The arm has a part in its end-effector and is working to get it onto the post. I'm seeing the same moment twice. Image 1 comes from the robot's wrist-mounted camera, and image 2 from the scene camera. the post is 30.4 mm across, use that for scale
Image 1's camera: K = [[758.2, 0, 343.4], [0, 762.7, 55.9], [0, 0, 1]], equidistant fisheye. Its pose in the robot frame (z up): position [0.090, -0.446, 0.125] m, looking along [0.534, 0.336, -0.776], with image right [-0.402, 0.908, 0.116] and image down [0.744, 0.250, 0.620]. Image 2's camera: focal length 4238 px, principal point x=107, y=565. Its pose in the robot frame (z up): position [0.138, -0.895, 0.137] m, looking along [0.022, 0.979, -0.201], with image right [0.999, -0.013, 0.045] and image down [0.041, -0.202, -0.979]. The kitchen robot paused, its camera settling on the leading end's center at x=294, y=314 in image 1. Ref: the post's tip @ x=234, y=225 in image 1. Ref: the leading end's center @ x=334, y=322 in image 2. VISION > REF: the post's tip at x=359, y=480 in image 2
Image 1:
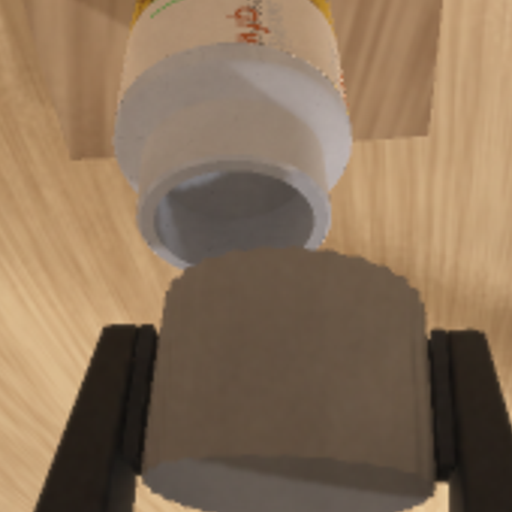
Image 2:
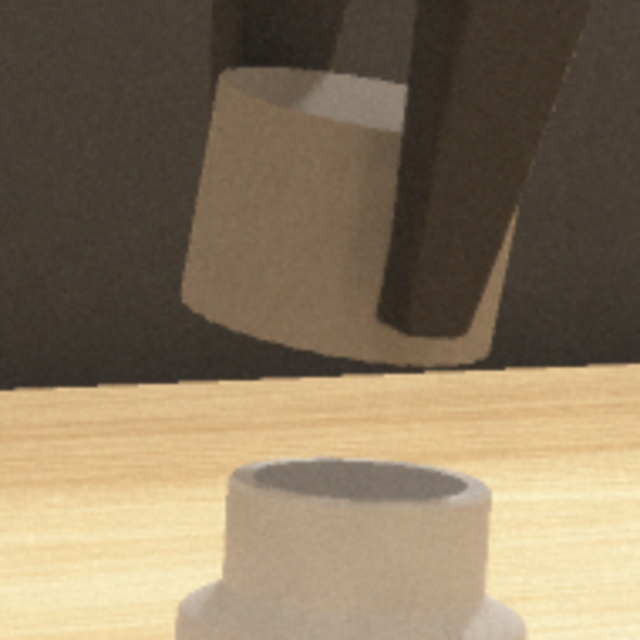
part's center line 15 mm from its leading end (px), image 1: x=290, y=415
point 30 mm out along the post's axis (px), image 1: x=240, y=402
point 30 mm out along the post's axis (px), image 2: x=374, y=220
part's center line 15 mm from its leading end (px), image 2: x=358, y=196
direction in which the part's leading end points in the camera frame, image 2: [-0.17, 0.95, 0.27]
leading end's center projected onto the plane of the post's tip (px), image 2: x=326, y=467
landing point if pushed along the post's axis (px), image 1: x=286, y=221
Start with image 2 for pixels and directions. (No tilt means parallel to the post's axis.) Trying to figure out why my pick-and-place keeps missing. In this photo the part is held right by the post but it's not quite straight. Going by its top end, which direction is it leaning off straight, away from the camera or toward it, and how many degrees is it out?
Toward the camera, 4°
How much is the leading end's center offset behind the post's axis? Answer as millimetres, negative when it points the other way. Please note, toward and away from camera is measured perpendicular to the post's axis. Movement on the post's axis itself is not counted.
+7
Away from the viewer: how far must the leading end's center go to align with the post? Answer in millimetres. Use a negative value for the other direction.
-7
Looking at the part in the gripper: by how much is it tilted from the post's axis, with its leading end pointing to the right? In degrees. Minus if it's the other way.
-7
